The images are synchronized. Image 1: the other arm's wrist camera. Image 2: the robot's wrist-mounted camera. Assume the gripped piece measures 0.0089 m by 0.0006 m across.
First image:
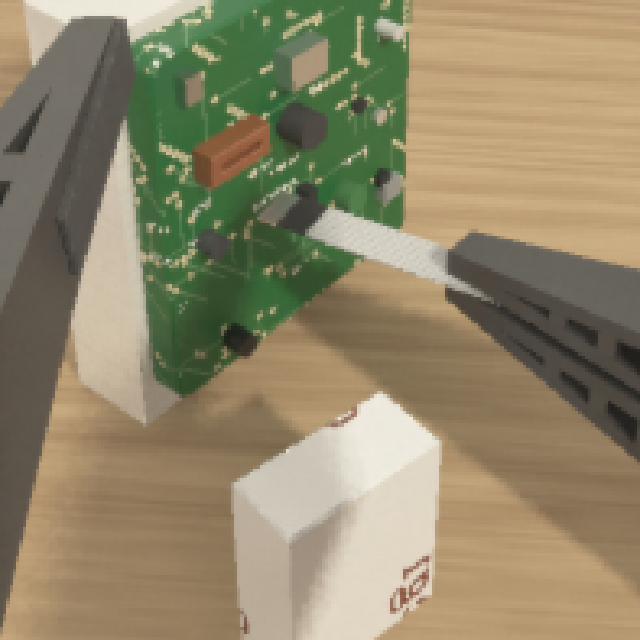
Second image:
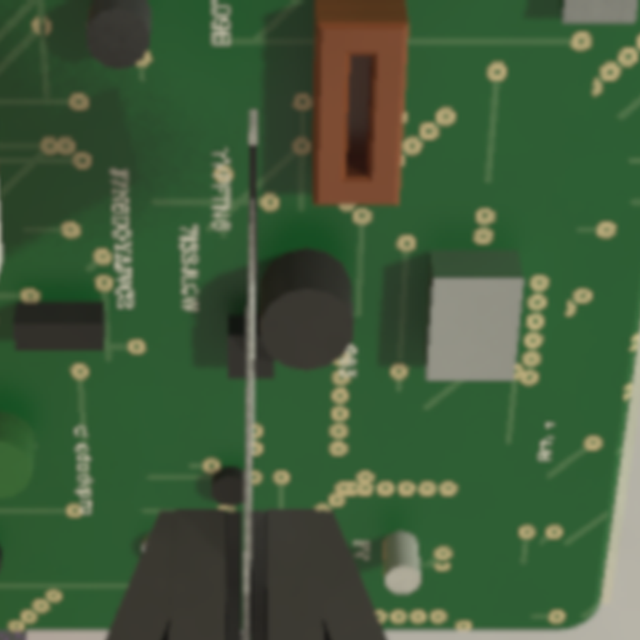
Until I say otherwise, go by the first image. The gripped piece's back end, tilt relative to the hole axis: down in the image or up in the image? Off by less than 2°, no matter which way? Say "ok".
up
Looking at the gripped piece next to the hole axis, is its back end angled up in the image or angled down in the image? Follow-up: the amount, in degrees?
up, 8°
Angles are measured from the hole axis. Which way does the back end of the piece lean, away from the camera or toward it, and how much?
Away from the camera, 8 degrees.
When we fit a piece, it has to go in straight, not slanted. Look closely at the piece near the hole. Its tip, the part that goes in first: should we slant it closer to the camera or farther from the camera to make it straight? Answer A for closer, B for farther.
B
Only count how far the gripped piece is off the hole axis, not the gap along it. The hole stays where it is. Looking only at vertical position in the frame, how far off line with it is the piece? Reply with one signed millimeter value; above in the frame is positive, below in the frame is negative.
-5.6 mm
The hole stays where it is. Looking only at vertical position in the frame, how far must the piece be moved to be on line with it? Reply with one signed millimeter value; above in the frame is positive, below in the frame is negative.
+5.6 mm
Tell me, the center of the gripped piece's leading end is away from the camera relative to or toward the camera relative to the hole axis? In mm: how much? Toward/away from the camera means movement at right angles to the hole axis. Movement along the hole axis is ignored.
away, 5.9 mm
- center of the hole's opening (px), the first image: (242, 156)
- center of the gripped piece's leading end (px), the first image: (269, 204)
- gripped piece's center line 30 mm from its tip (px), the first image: (417, 256)
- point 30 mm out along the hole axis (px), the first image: (370, 222)
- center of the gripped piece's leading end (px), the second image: (253, 158)
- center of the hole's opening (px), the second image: (359, 119)
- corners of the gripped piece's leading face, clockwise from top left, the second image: (250, 109), (257, 109), (257, 204), (250, 204)
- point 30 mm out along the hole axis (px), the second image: (378, 328)
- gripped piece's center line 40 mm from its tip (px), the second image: (247, 570)
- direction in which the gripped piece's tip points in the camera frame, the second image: [0.01, -0.79, 0.61]
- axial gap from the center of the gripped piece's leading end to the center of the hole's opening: 6.3 mm
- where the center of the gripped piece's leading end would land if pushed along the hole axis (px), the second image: (253, 119)
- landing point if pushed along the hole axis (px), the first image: (244, 191)
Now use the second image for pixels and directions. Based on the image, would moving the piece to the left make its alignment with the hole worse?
Yes
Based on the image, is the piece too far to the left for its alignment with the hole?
Yes
